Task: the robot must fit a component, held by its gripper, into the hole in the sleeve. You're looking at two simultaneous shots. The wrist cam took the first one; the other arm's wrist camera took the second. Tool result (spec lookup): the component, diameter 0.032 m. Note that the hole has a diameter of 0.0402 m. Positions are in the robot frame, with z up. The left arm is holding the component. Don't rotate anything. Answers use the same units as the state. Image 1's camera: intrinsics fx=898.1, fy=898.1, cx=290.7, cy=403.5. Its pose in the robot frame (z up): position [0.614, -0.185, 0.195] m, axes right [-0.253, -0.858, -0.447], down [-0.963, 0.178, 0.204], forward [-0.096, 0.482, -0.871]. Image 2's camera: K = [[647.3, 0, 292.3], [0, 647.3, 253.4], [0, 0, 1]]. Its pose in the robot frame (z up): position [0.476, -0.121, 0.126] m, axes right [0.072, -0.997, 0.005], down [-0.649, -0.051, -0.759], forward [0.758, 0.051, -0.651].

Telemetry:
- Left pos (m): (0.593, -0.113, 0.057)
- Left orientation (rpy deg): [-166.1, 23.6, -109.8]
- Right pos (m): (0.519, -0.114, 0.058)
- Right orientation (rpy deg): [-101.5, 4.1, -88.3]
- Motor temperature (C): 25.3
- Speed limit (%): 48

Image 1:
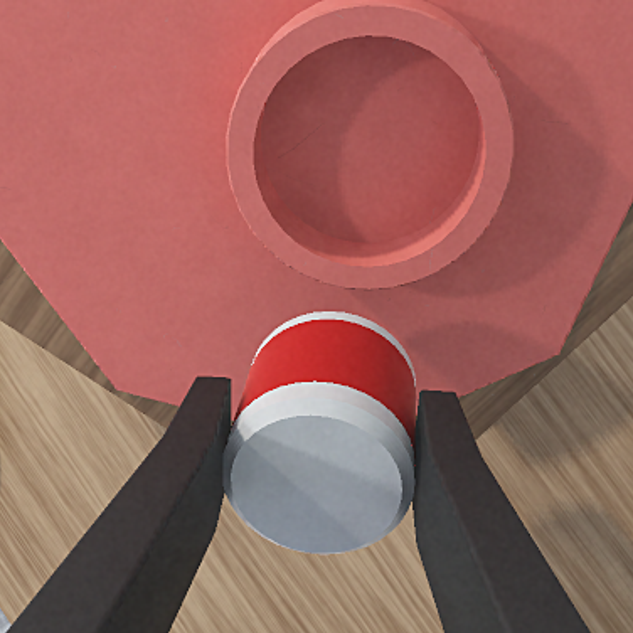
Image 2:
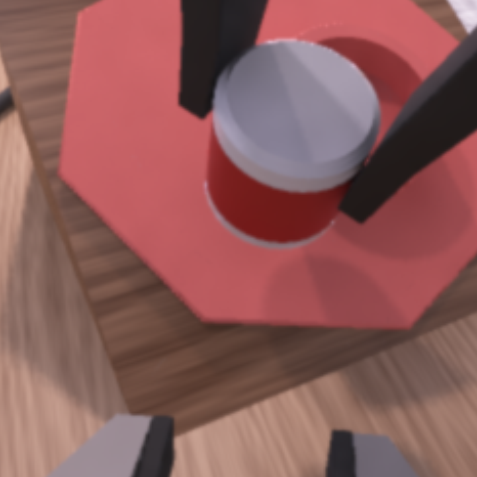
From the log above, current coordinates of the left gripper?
(0.593, -0.113, 0.057)
